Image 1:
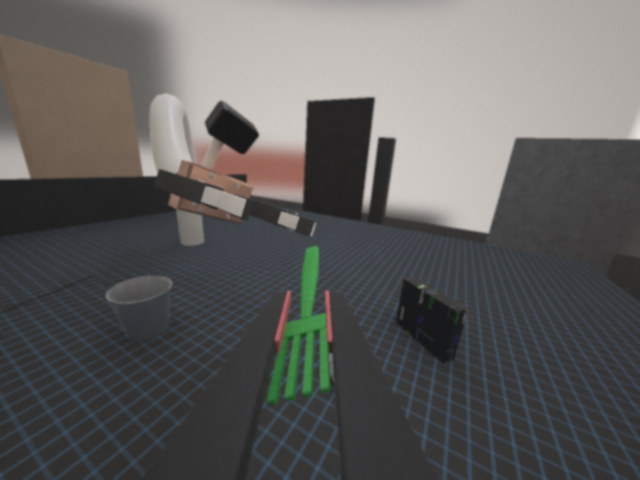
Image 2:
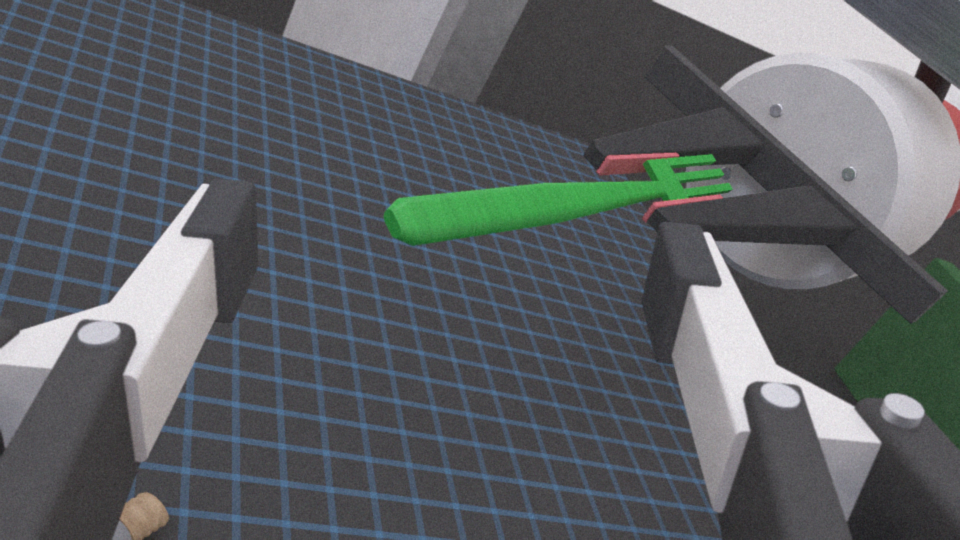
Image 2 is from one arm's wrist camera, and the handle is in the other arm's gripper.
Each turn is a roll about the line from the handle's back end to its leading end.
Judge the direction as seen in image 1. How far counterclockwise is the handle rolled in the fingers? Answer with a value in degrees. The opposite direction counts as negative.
16
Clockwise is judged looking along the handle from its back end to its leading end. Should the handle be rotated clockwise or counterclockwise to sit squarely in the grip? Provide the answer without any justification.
Clockwise
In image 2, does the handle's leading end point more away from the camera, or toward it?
Toward
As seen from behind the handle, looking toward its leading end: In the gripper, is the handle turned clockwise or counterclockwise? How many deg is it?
Counterclockwise, 16°
